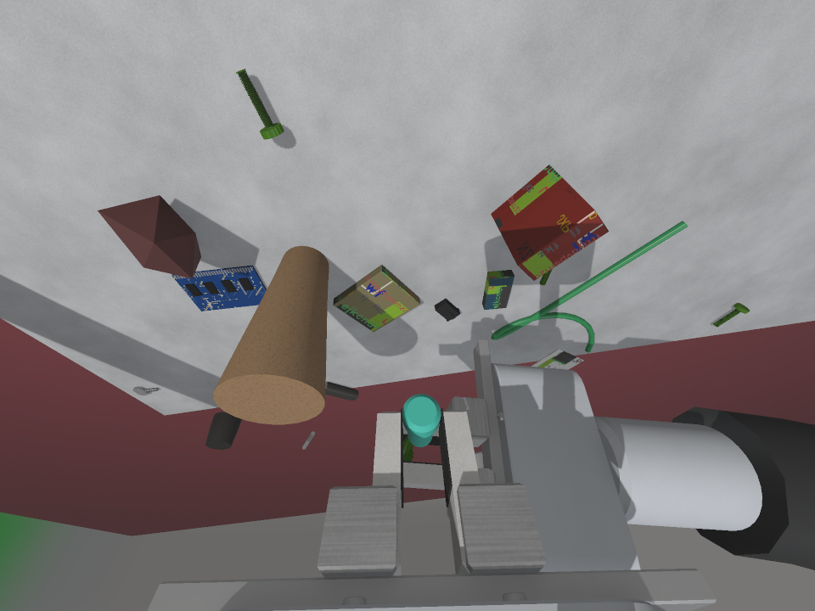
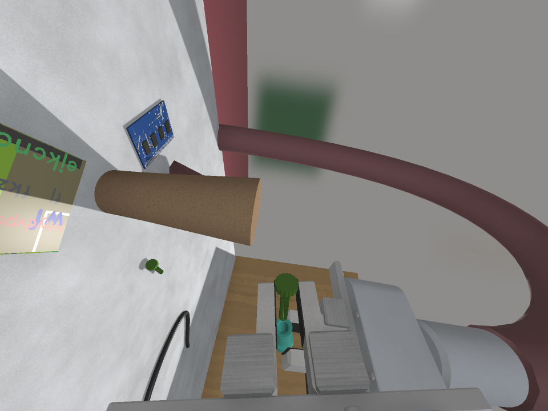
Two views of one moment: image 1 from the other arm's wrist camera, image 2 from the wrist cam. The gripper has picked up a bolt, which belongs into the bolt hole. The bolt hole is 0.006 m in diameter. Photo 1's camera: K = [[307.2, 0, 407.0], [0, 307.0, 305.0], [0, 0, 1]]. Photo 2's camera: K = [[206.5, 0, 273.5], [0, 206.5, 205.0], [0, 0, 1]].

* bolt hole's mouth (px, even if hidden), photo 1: (420, 433)
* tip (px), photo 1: (413, 437)
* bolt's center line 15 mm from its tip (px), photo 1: (406, 447)
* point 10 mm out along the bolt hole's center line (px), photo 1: (419, 439)
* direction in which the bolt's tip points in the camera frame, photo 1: [0.20, -0.63, -0.75]
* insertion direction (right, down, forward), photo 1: [-0.01, -0.60, -0.80]
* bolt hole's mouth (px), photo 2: (283, 327)
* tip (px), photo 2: (283, 316)
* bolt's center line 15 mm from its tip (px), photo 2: (284, 300)
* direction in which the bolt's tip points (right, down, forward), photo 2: [-0.04, 0.87, 0.50]
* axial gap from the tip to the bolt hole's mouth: 7.3 mm
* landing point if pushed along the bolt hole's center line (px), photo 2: (282, 321)
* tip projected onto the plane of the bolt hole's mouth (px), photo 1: (413, 433)
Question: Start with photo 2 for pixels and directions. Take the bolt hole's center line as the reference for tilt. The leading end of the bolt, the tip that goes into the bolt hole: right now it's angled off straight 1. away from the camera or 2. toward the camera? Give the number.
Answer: 2
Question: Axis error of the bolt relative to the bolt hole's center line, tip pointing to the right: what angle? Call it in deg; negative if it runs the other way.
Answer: -2
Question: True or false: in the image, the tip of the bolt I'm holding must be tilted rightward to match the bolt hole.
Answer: True
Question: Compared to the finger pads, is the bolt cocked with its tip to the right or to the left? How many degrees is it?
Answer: 4 degrees left
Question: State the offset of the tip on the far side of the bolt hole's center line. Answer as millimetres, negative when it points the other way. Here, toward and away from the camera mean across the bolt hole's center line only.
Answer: +2.9
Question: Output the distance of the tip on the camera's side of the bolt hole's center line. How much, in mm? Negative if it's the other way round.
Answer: -2.9
